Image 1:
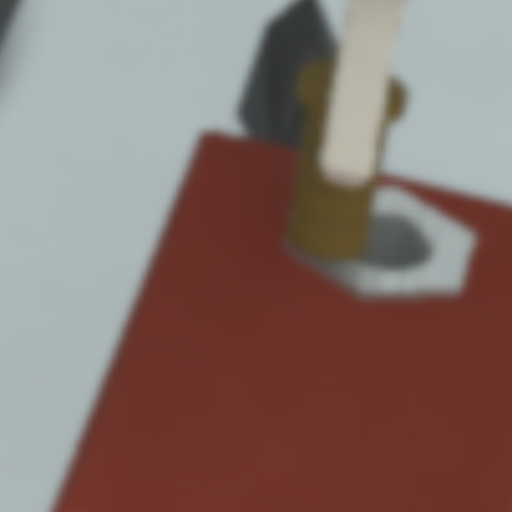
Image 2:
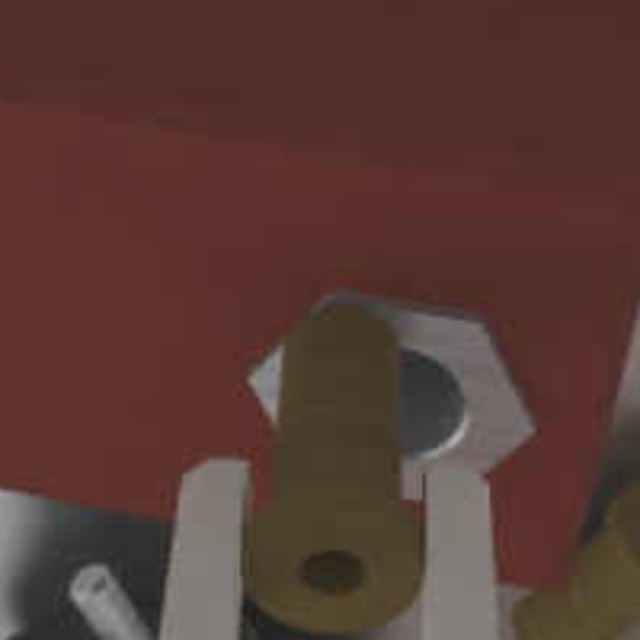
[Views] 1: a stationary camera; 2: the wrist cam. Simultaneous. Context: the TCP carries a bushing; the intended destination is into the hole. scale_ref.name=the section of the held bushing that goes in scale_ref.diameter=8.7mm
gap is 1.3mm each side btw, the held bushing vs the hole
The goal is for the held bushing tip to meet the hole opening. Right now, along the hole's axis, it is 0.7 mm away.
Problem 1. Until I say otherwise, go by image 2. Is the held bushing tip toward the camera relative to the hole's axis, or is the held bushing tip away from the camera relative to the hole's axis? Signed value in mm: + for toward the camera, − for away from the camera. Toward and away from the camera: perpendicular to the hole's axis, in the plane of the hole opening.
5
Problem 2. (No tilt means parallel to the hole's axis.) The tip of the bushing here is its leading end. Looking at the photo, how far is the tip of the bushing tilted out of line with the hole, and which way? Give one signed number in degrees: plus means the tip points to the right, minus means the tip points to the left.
-7°
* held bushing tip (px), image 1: [326, 241]
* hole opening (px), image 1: [380, 238]
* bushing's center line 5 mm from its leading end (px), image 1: [333, 201]
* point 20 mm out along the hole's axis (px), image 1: [405, 87]
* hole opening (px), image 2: [390, 405]
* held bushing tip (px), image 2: [341, 350]
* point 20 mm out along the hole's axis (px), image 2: [354, 633]
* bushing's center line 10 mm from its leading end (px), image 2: [337, 456]
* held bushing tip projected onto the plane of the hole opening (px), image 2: [343, 343]
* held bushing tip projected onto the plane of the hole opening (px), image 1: [325, 246]
